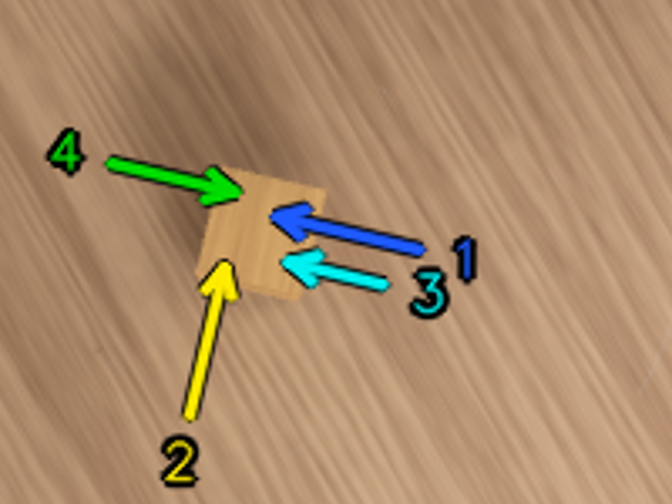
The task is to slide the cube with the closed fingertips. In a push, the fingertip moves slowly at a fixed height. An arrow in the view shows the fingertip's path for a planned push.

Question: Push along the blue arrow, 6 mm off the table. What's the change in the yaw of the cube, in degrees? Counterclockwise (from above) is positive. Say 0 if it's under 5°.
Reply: 33
